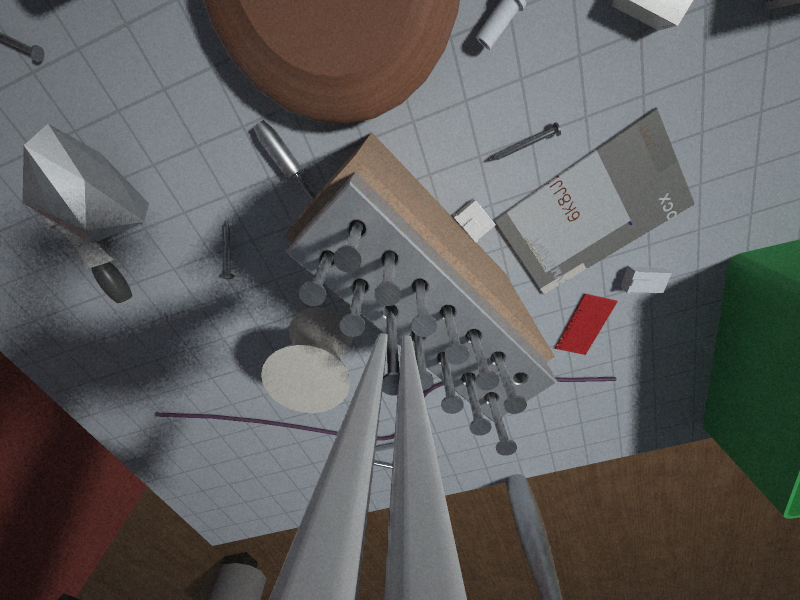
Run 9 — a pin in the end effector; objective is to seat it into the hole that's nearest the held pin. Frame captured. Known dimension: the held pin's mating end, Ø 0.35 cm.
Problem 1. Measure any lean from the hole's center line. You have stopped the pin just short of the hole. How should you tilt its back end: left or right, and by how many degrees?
Left, 3°

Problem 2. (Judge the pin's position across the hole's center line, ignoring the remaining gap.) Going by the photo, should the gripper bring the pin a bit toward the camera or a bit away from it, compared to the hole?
A bit away from the camera, 1.4 mm.

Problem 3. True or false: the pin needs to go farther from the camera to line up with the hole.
True
